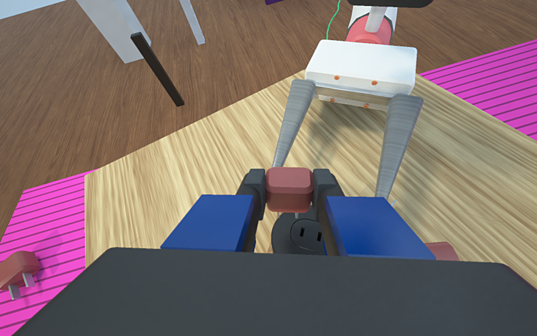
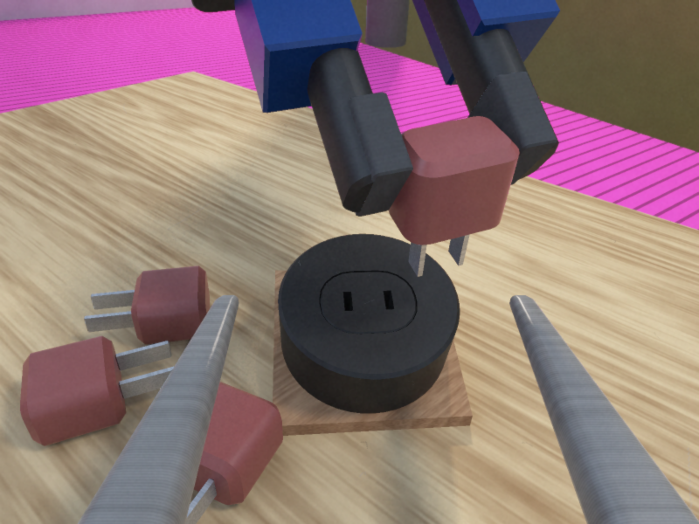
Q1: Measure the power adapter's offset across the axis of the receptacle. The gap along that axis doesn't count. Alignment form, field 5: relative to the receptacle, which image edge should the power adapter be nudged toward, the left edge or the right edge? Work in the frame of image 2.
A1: Left edge
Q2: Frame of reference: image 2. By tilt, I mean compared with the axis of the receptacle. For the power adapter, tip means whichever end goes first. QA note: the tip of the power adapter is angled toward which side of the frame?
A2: Right
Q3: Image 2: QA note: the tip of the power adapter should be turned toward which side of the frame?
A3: Left
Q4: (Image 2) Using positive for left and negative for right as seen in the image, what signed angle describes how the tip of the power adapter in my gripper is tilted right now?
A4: -4°
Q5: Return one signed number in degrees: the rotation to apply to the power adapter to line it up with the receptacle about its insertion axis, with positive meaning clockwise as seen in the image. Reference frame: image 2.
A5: 15
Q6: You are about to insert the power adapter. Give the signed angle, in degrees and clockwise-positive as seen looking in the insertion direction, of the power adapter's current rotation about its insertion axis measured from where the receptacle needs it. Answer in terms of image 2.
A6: -15°
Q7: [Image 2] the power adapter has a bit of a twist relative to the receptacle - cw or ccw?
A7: ccw
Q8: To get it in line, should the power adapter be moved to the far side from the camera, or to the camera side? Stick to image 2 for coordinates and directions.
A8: To the camera side, 4.2 mm.
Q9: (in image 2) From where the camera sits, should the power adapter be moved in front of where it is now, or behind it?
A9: in front
